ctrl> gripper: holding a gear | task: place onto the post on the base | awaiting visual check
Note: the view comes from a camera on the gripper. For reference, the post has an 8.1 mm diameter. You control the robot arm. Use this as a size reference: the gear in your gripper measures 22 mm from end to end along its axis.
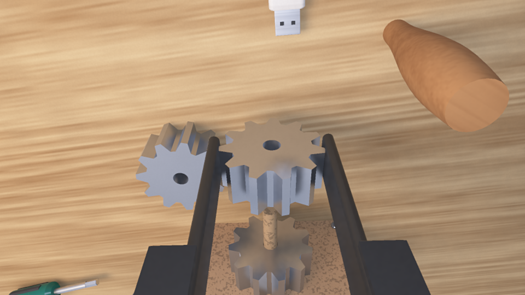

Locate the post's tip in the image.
(269, 209)

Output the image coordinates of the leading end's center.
(271, 179)

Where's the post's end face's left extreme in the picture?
(262, 209)

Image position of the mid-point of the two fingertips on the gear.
(271, 152)

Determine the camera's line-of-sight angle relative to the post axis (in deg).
44°

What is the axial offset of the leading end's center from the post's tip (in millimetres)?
21.7 mm

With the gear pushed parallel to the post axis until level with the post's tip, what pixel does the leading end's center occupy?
(272, 209)

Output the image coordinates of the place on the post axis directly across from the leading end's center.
(269, 179)

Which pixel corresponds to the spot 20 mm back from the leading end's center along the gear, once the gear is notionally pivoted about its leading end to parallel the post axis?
(271, 148)
